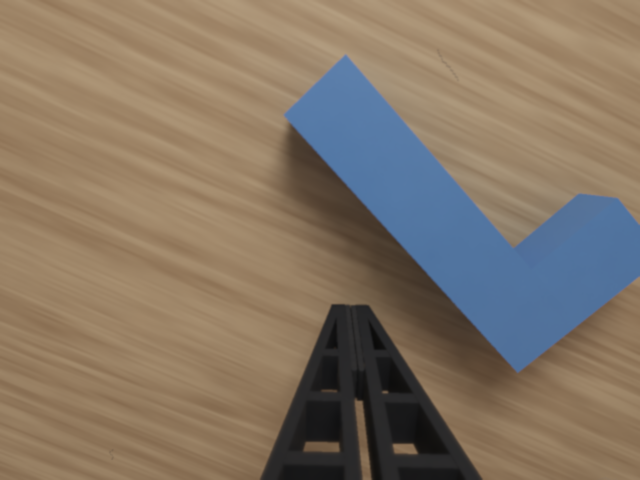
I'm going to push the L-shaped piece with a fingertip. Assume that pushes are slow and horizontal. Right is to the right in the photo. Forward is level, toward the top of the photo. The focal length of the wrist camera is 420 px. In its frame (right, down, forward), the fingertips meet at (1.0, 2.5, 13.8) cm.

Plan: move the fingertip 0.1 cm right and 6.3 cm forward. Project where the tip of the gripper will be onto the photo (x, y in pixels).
(354, 117)

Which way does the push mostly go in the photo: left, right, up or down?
up

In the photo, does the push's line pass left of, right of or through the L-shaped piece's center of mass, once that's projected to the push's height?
Left of it

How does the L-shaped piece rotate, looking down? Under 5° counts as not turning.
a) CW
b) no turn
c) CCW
a
